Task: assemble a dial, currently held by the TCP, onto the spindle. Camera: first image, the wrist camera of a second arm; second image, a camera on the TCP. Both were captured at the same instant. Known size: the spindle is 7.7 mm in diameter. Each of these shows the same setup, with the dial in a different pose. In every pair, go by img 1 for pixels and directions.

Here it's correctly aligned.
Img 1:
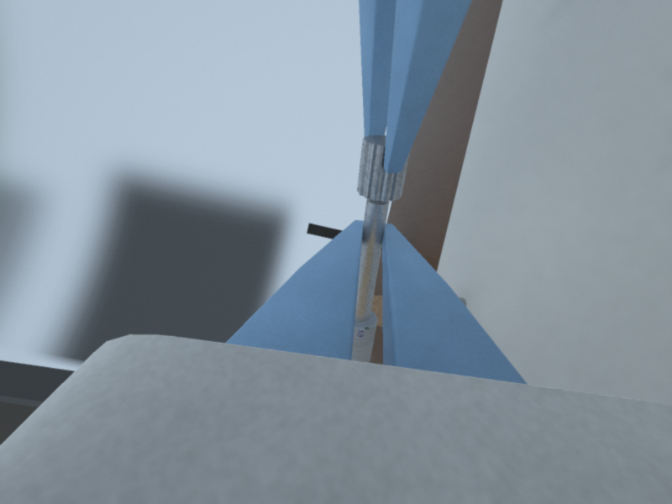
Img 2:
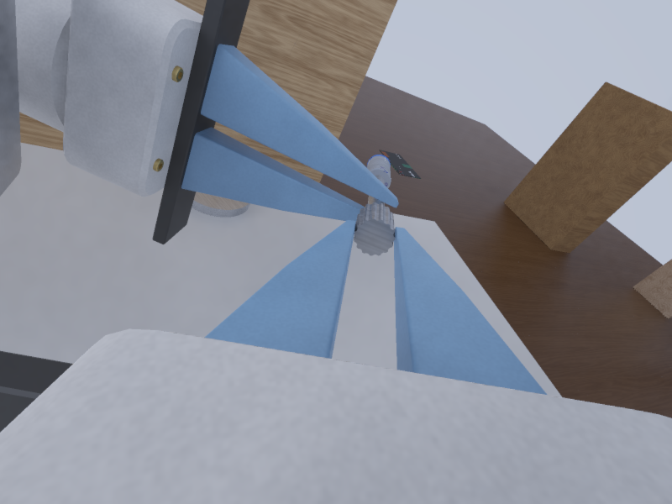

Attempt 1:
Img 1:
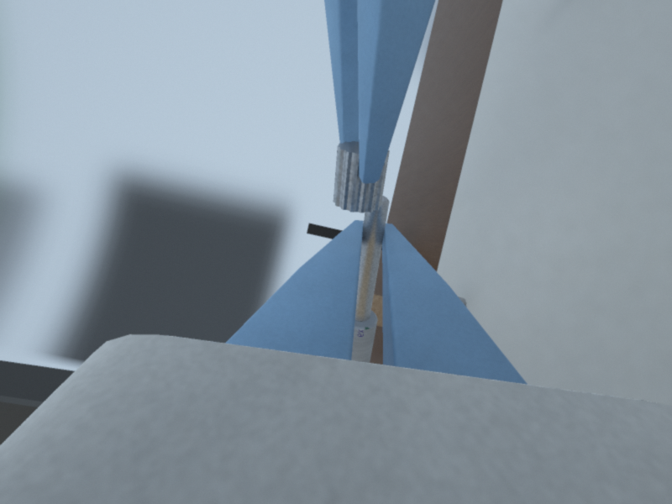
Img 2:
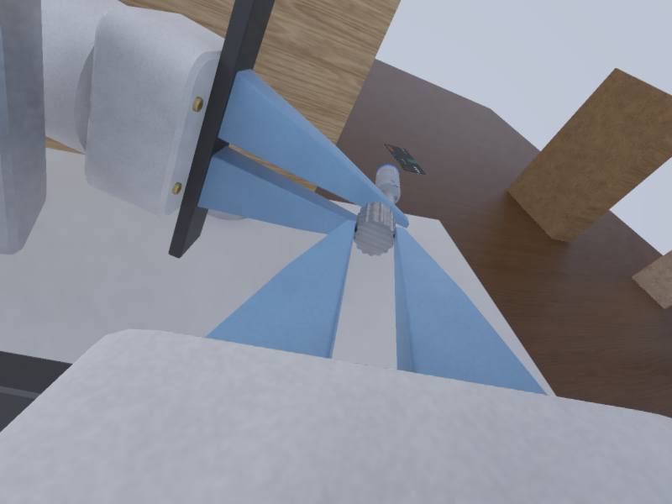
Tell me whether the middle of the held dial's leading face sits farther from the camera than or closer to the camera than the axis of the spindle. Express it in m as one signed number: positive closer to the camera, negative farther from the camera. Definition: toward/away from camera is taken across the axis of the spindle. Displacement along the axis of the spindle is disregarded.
0.0095

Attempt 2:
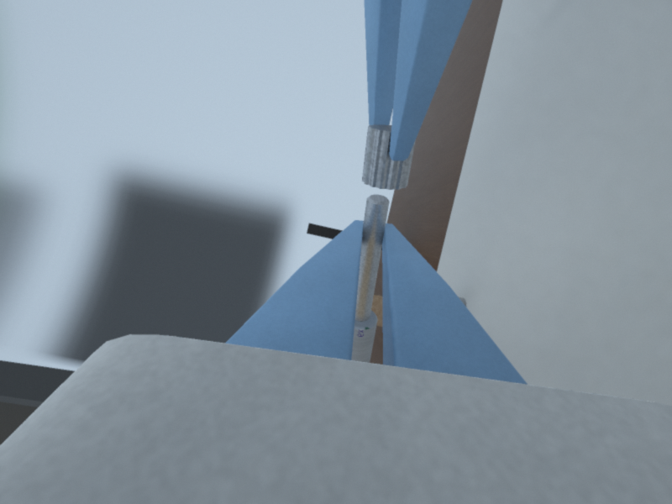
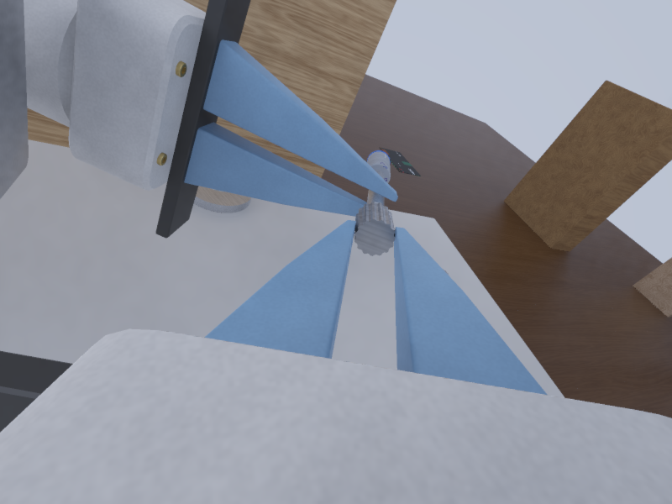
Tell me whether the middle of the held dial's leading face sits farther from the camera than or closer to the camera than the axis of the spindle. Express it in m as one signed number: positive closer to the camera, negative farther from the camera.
-0.0003
